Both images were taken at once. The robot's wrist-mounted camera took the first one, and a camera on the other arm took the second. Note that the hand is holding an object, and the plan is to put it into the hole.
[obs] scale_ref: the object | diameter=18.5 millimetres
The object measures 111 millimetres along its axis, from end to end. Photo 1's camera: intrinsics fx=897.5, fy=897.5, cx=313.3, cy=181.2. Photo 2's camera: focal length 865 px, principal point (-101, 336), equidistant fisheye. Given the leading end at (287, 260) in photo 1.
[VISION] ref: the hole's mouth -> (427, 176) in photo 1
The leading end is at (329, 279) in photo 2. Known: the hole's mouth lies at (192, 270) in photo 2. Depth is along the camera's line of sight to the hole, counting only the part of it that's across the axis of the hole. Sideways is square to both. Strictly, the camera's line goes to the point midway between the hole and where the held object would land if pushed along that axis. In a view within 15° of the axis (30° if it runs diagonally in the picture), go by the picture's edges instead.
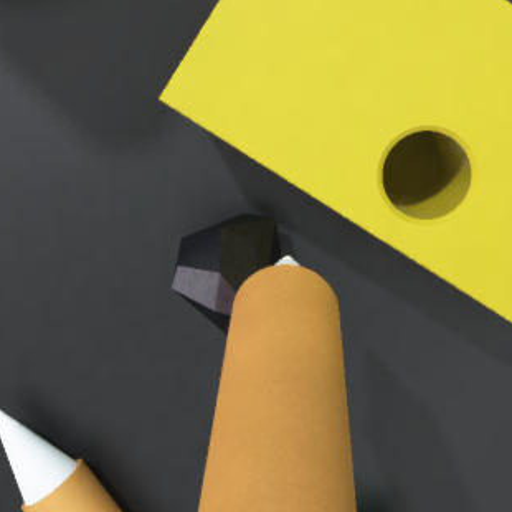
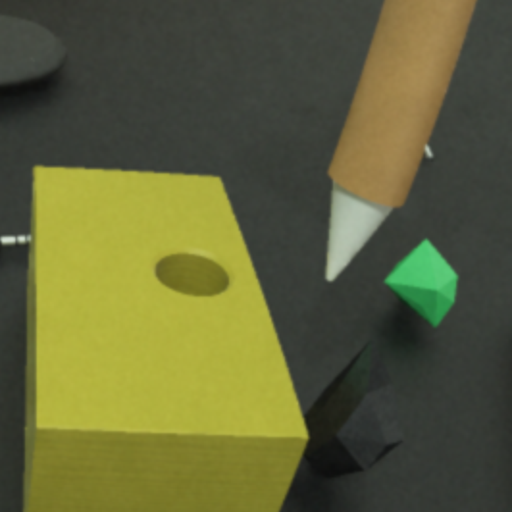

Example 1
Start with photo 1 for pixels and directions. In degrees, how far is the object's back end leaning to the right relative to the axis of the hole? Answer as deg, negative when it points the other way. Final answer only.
0
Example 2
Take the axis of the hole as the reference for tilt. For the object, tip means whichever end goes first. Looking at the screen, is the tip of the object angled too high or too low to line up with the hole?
Too high
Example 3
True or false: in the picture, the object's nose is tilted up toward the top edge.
True
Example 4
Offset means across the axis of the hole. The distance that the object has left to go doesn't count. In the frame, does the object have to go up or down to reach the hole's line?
It has to go up in the frame.
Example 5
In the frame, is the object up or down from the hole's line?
It's down from the line in the frame.
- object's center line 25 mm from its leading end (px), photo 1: (285, 316)
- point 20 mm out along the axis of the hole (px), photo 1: (442, 187)
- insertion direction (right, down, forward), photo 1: [-0.01, -0.11, 0.99]
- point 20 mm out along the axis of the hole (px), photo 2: (205, 200)
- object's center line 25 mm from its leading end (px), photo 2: (368, 181)
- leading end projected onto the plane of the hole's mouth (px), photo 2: (317, 316)
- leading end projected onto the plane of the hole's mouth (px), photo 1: (288, 249)
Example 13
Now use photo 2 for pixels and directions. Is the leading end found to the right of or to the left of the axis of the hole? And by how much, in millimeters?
32.6 mm right
